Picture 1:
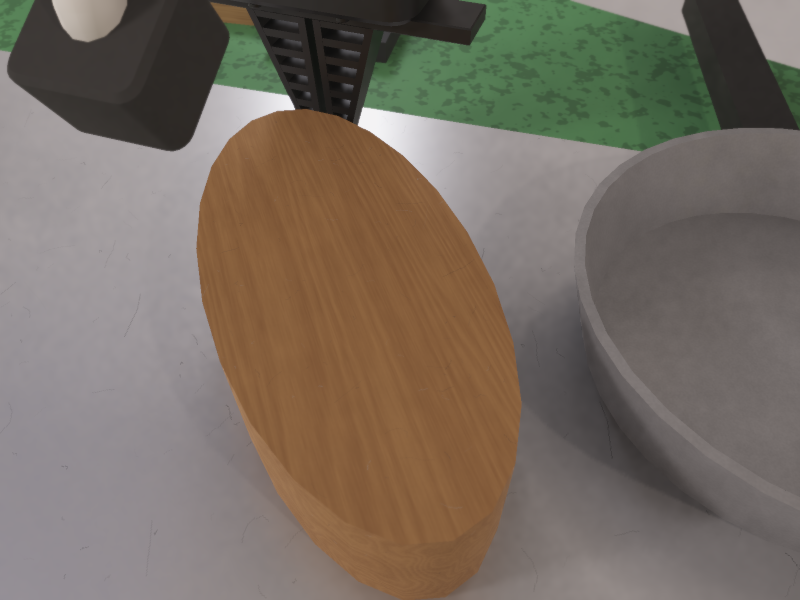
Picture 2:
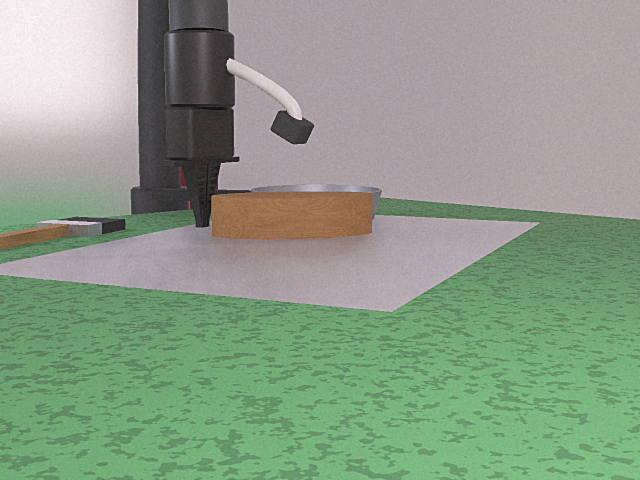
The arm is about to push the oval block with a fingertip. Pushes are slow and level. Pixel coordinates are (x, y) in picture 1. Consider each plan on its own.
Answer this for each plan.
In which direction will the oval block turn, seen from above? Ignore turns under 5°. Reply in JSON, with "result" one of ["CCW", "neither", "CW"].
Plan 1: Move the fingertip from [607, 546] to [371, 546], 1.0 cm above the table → {"result": "CW"}
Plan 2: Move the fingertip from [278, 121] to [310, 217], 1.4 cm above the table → {"result": "neither"}
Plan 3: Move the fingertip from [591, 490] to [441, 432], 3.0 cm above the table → {"result": "CW"}
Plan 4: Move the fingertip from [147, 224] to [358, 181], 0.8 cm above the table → {"result": "CW"}
